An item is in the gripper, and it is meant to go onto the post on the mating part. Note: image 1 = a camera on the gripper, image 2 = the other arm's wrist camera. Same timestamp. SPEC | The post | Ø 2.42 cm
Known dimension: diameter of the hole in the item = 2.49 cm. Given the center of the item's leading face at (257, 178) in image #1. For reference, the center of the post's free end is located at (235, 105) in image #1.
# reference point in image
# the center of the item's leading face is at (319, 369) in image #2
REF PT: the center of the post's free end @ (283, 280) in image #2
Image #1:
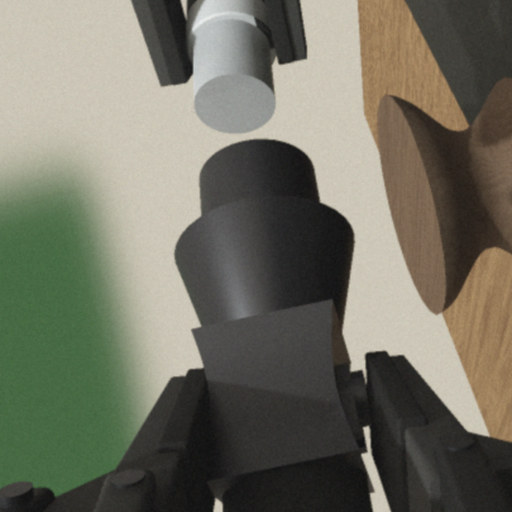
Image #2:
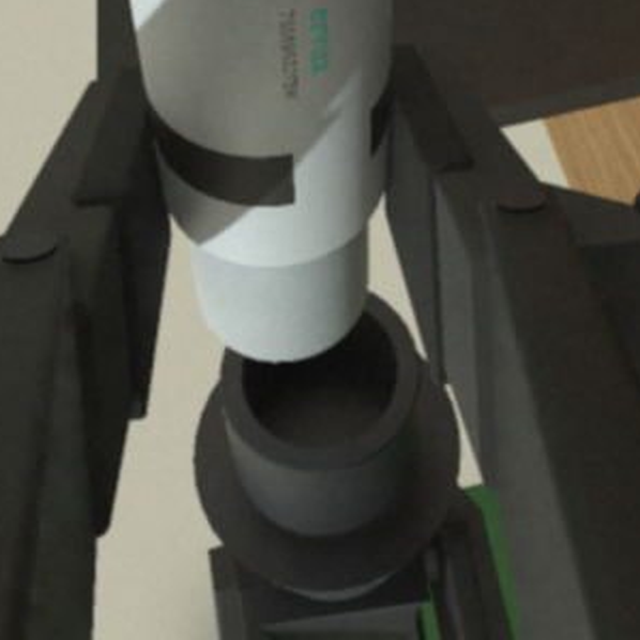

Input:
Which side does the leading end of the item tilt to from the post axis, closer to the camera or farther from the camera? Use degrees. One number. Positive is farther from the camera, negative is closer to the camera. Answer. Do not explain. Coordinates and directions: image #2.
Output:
-1
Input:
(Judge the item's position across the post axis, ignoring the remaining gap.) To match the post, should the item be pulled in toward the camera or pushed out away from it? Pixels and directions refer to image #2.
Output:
Pulled in
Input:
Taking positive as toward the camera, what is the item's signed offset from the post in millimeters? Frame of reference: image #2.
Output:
-1.8 mm
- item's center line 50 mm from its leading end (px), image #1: (277, 340)
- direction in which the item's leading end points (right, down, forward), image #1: [-0.16, -0.81, 0.56]
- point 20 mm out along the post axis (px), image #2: (288, 355)
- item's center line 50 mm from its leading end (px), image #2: (333, 506)
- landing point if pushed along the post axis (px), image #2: (315, 266)
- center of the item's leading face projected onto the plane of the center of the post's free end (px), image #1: (252, 106)
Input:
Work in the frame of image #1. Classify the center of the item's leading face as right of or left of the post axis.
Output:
right
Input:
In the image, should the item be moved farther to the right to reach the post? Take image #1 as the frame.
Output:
No
